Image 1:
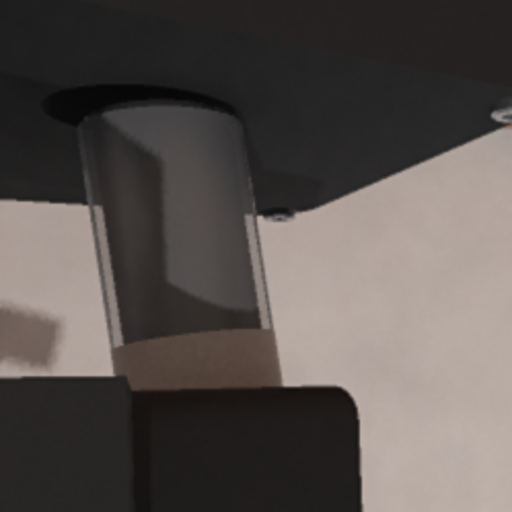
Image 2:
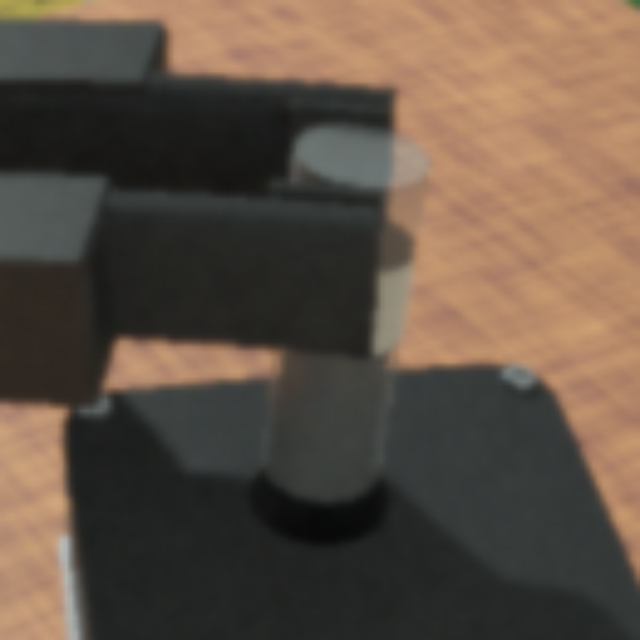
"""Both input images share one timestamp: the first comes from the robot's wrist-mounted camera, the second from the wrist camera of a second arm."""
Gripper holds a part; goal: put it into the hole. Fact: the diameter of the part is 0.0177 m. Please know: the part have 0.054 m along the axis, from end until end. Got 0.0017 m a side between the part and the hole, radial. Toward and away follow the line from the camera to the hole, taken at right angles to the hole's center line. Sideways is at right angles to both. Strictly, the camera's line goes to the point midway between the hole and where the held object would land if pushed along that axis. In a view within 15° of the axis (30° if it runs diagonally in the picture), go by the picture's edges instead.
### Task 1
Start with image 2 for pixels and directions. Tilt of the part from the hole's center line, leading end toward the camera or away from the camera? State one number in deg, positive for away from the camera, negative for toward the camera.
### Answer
-3

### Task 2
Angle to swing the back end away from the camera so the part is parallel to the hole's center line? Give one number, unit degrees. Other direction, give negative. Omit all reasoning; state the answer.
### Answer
-3

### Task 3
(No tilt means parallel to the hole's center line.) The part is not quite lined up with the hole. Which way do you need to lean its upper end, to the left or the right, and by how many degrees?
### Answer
To the left, 3°

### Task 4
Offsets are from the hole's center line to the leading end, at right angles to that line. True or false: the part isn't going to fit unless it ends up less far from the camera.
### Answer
True

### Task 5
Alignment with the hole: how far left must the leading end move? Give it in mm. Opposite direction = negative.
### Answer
0
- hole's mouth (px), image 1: (143, 112)
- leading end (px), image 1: (161, 121)
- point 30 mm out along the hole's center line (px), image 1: (162, 354)
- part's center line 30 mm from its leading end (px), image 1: (199, 367)
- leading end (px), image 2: (319, 468)
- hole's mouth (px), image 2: (319, 497)
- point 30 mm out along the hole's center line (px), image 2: (332, 337)
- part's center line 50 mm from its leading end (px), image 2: (359, 178)
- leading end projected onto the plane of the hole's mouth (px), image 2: (318, 479)
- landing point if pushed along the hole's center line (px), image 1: (160, 104)

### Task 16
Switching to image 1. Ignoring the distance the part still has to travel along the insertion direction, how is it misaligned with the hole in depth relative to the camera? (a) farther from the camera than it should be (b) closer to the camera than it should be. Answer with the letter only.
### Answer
b

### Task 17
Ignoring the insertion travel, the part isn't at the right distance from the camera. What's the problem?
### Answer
It's too close to the camera.

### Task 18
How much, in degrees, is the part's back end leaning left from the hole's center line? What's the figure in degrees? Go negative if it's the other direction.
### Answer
-4

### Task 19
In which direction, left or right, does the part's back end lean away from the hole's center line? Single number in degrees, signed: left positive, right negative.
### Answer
-4
